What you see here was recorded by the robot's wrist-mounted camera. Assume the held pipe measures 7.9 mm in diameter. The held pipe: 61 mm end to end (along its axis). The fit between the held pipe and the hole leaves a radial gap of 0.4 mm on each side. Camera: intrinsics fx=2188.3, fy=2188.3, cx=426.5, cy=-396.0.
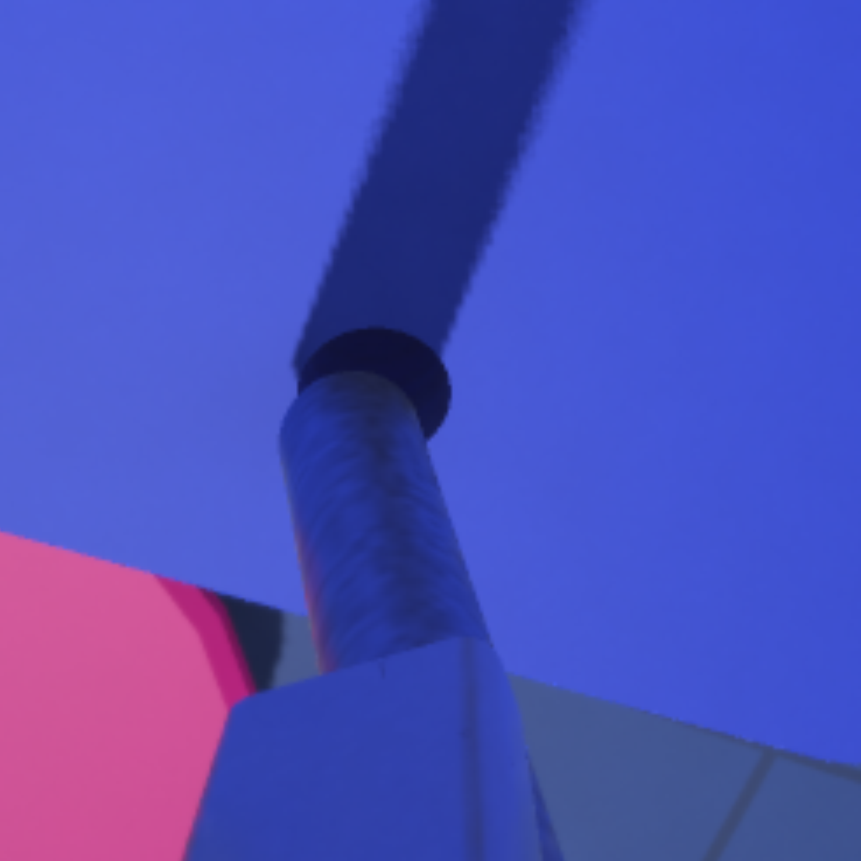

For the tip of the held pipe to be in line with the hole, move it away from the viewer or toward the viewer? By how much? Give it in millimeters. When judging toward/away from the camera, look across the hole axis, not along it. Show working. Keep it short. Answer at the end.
Tip at (349, 440), hole at (374, 394)
Gap along the axis ≈ 2.8 mm
Pushed straight in, it lands at (349, 407)
Its miss has a component of 12.8 px away from the viewer
Scale that way ≈ 15.12 px/mm
Offset = 12.8 / 15.12 = 0.8 mm
Final answer: 0.8 mm toward

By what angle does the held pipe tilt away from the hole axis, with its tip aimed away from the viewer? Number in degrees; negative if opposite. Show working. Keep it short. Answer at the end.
If it were straight, the held pipe would be seen about 37° from end-on
It's seen about 26° from end-on
Its back end leans 37 - 26 = 11° toward the viewer, so its tip points away from the viewer
Final answer: 11

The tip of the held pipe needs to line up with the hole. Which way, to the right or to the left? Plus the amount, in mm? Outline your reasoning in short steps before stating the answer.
Tip at (349, 440), hole at (374, 394)
Gap along the axis ≈ 2.8 mm
Pushed straight in, it lands at (349, 407)
Its miss has a component of 24.5 px to the left
Scale that way ≈ 17.66 px/mm
Offset = 24.5 / 17.66 = 1.4 mm
Final answer: 1.4 mm right
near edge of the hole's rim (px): (374, 327)
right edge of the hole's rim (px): (451, 393)
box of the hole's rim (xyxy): [297, 327, 451, 459]
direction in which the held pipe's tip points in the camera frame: [-0.15, -0.07, 0.99]
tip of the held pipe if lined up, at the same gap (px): (374, 426)
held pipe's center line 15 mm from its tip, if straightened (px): (347, 638)
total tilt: 14 degrees
